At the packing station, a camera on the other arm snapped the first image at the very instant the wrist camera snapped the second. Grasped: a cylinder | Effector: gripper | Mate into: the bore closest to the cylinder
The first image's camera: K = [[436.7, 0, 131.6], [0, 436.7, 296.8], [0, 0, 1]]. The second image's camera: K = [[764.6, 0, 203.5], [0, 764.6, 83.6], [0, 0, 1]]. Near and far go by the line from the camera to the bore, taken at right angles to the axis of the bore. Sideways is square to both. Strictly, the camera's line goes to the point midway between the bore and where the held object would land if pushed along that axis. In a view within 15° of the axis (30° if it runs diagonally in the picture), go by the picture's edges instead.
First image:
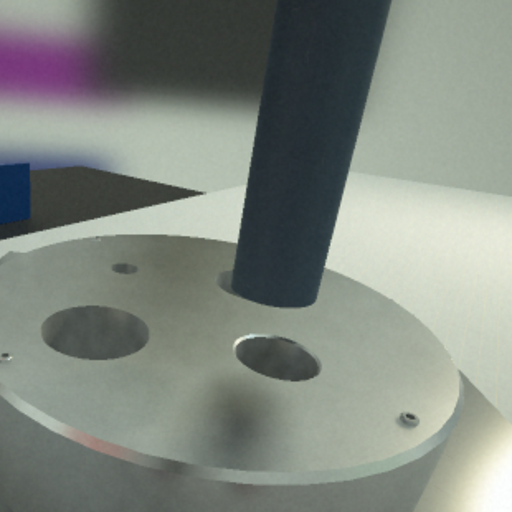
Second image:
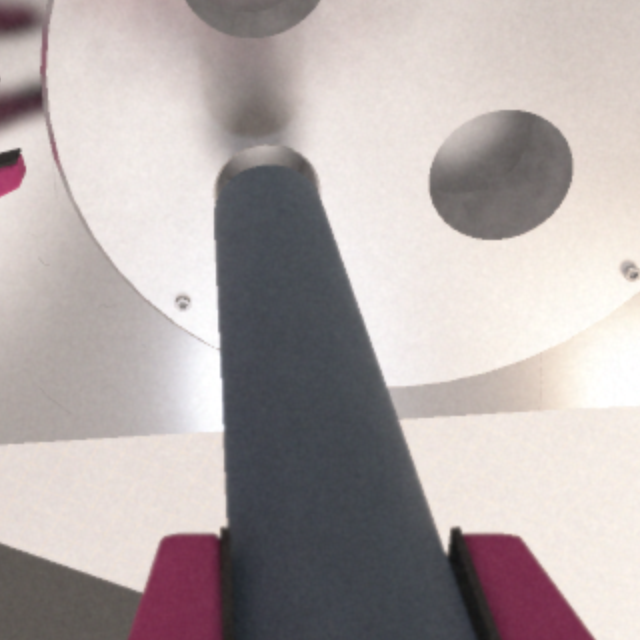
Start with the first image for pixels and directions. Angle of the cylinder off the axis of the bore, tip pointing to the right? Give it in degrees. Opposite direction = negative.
1.4
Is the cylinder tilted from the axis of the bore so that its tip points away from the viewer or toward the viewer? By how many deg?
0.2 degrees toward
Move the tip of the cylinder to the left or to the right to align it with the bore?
right
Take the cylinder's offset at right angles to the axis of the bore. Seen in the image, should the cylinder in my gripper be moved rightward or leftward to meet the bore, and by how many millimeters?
Rightward, 5.4 mm
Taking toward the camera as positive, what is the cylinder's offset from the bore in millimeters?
2.5 mm
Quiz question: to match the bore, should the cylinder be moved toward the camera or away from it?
Away from it
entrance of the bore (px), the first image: (276, 355)
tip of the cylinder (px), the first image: (272, 290)
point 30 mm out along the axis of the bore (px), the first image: (299, 265)
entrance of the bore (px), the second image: (267, 193)
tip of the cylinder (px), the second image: (268, 215)
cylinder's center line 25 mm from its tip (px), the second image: (280, 276)
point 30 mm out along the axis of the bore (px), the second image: (278, 257)
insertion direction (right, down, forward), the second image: [0.00, -0.32, 0.95]
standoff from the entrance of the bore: 22.1 mm
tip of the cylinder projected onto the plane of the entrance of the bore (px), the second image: (261, 172)
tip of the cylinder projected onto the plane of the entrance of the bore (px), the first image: (257, 354)
